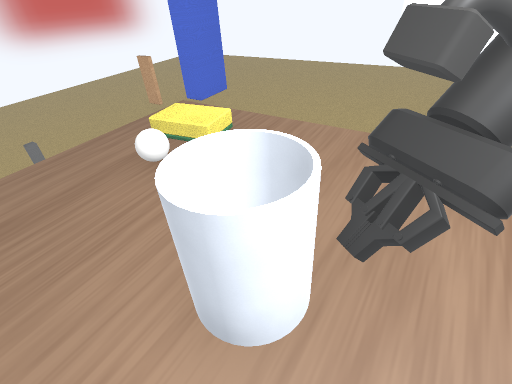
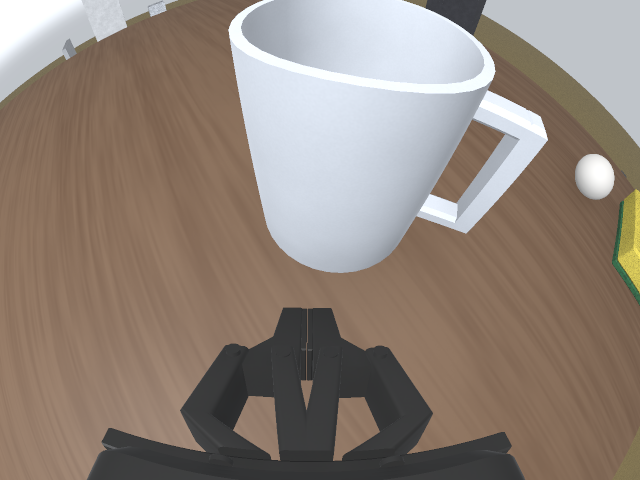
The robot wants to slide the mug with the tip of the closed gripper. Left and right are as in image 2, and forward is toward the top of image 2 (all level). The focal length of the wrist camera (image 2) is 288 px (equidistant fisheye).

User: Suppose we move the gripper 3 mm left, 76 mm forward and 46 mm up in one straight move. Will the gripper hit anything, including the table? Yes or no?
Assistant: Yes

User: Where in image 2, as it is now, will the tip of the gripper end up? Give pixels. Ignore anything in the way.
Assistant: (304, 96)

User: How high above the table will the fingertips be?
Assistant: 64 mm
